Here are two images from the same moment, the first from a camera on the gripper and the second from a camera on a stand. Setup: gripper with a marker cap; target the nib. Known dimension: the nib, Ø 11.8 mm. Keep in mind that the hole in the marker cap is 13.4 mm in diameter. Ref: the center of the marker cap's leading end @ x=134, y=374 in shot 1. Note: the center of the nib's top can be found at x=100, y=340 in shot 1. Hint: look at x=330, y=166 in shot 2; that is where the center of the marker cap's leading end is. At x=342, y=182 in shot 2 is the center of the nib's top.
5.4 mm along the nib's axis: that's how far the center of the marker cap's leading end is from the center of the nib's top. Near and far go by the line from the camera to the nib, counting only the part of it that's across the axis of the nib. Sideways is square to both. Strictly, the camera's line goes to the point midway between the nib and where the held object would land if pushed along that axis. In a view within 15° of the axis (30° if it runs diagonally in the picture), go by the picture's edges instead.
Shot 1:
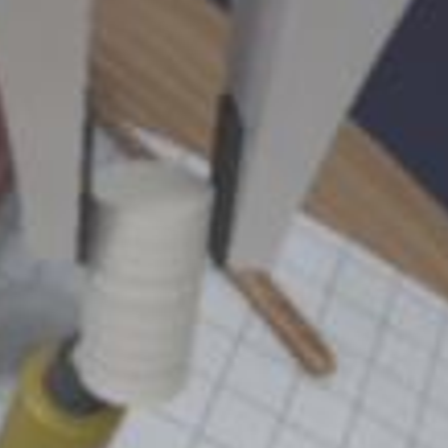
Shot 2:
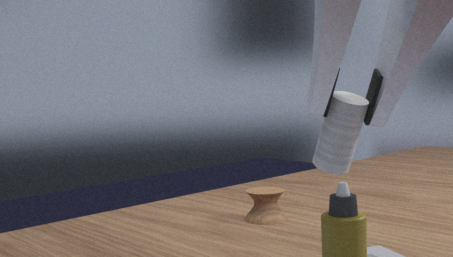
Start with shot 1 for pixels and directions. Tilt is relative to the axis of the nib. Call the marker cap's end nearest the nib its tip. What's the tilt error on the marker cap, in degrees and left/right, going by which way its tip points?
19° right
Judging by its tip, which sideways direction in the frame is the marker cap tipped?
Right
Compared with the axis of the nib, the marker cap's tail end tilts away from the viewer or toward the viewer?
away
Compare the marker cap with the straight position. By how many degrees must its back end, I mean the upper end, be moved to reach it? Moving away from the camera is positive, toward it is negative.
-11°
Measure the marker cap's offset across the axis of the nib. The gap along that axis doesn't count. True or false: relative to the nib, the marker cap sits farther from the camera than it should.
False
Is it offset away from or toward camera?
Toward
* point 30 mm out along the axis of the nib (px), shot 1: x=168, y=211
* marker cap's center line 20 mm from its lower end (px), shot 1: x=145, y=257
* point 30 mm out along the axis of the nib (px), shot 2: x=340, y=108
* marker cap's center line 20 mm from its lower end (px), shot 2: x=342, y=122
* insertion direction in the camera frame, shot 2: [0.04, 1.00, 0.08]
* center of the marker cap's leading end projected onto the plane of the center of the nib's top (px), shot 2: x=330, y=178
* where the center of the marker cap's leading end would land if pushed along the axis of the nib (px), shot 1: x=122, y=394
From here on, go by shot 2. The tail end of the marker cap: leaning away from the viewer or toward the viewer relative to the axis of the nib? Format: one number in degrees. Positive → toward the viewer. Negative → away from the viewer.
15
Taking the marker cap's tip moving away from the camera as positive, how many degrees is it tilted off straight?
15°
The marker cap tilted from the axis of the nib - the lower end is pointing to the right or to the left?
left
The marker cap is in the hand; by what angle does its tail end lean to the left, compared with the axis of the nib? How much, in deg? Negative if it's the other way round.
-16
